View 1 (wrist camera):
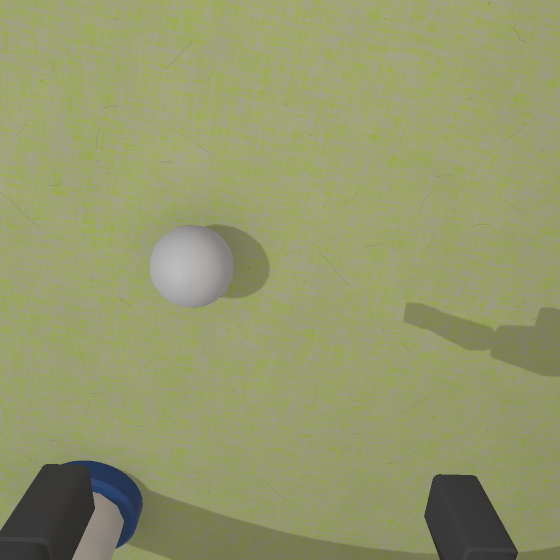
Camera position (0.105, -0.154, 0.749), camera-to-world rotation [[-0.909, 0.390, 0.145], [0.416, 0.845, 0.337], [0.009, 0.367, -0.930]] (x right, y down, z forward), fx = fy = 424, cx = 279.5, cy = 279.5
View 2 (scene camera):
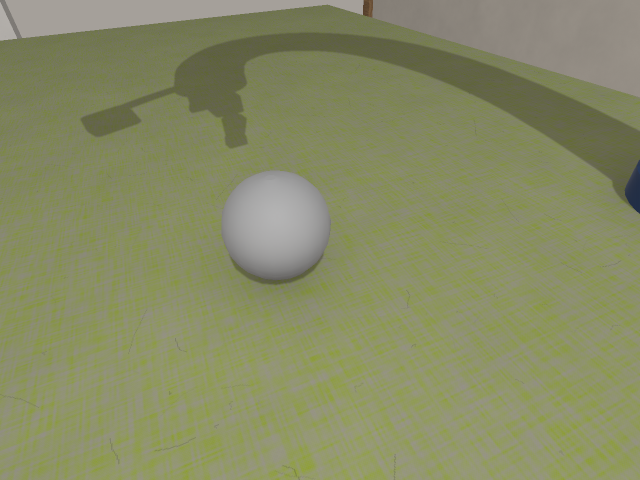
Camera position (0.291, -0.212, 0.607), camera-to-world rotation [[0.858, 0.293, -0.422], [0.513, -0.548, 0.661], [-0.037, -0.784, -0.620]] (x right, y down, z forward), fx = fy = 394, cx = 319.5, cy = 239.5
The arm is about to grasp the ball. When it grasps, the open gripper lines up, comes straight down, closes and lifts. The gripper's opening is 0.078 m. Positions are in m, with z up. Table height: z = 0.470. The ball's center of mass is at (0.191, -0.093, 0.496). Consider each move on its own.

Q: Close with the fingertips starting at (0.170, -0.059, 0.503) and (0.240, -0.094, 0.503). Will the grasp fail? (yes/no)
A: yes

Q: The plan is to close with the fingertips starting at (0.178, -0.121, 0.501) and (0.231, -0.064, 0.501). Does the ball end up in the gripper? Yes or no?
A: Yes

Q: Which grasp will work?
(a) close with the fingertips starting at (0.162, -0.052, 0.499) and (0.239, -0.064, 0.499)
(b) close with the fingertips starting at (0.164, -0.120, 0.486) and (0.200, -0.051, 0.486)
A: (b)

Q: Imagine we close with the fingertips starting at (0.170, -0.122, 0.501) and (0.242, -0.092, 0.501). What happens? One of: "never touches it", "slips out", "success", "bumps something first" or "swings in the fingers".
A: slips out

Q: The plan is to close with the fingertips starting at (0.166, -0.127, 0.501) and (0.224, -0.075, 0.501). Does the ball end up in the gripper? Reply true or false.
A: true

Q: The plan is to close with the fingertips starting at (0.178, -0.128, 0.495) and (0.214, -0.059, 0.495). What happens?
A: It's held firmly, and lifts cleanly.

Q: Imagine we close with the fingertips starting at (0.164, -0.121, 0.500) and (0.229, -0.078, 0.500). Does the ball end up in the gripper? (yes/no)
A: yes
